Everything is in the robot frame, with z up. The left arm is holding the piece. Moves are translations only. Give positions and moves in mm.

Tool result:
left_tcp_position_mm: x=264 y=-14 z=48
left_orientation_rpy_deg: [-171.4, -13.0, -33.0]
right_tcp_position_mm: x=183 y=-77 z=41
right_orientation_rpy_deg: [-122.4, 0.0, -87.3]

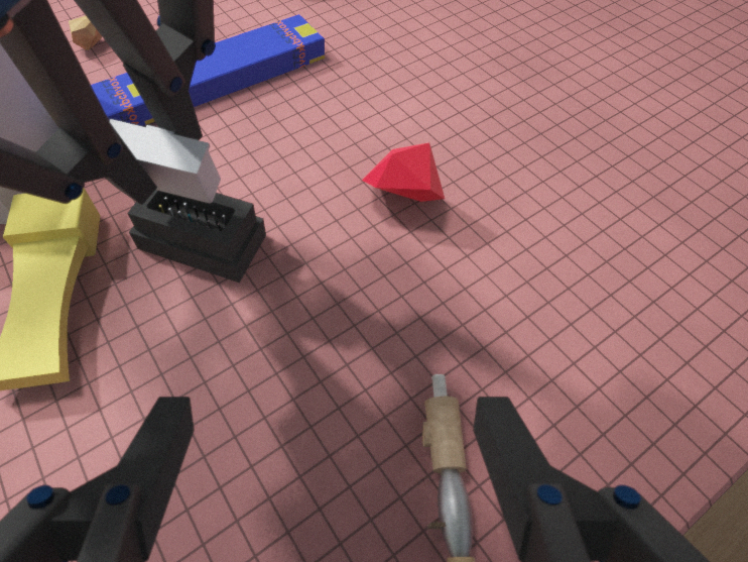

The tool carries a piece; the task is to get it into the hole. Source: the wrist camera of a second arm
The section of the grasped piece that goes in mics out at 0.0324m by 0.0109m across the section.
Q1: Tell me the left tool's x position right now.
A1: 264 mm
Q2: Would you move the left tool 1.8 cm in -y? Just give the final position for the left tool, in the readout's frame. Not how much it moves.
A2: x=264 y=-32 z=48
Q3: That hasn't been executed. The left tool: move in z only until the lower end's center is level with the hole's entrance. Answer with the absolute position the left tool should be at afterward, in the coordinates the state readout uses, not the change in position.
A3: x=264 y=-14 z=34
